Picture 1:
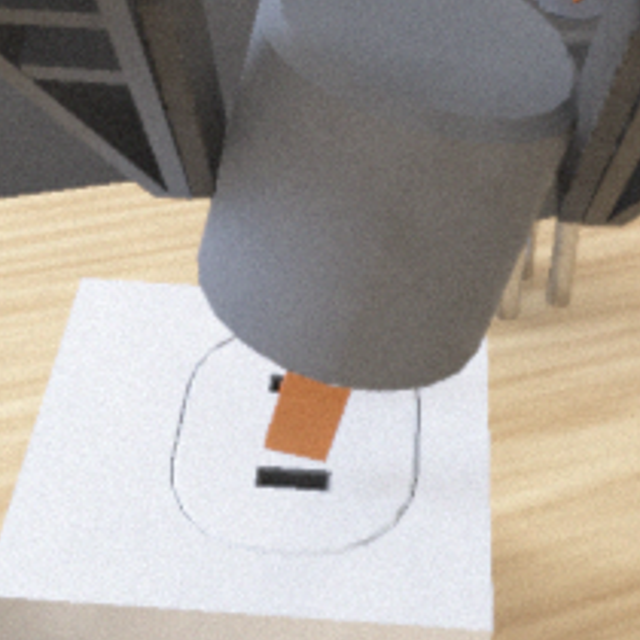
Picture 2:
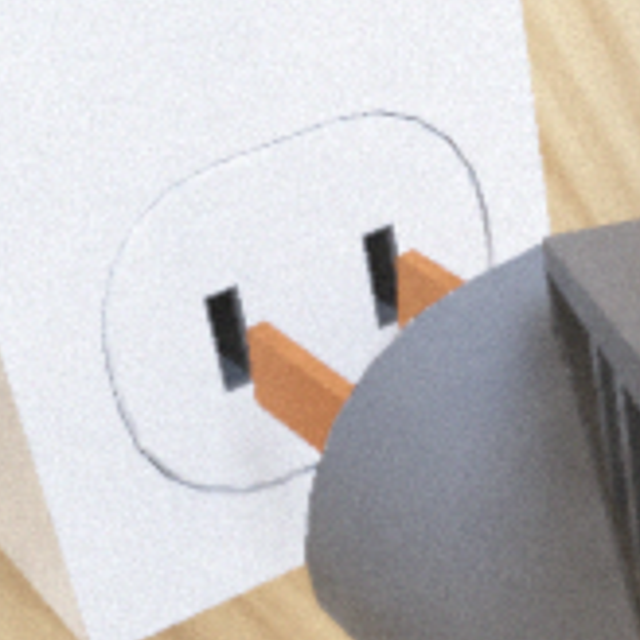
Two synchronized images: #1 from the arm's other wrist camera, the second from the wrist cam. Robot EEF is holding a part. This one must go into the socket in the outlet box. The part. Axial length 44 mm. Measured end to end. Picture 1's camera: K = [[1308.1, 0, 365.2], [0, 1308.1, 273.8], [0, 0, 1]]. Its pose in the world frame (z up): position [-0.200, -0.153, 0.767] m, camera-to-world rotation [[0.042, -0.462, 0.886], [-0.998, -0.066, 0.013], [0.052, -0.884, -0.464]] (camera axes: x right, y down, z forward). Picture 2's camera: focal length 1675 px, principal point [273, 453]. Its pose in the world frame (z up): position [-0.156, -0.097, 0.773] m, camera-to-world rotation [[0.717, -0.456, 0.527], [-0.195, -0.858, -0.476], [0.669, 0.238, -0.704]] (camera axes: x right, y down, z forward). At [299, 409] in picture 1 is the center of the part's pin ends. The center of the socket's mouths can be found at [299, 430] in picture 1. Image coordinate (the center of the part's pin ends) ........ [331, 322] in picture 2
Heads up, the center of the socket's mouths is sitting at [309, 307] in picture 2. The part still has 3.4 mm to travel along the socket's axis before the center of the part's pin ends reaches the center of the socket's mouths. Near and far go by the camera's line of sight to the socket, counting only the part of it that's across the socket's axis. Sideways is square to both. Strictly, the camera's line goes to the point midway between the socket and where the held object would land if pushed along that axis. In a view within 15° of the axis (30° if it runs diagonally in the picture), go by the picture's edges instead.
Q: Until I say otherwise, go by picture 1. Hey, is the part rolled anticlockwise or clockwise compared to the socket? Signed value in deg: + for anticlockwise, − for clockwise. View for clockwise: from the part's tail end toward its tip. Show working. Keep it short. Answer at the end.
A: Across its tip, its midline runs from [269, 402] to [329, 416]
Matched to the socket, that would run from [269, 402] to [329, 416]
So it's rolled about 0°
Answer: 0

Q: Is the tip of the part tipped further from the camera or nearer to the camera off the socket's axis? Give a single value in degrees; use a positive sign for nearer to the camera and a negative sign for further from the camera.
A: 6

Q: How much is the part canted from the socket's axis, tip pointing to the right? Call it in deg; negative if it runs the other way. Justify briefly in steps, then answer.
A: Tip at [299, 409]
30 mm back along its center line: [380, 167]
If it were straight, that would be at [301, 177]
The difference has a component of 80.3 px to the right
At about 11.45 px/mm, that's 80.3 / 11.45 = 7.0 mm
Its tail end leans asin(7.0 / 30) = 13° that way, so its tip points to the left
Answer: -13
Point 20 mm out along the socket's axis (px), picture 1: [300, 289]
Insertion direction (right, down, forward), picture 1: [-0.04, 0.74, 0.68]
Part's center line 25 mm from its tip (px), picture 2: [590, 504]
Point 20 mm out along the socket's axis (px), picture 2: [468, 397]
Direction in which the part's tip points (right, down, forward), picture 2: [-0.59, -0.49, 0.64]
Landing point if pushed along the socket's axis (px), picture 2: [307, 308]
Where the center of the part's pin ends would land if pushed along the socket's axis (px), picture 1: [298, 431]
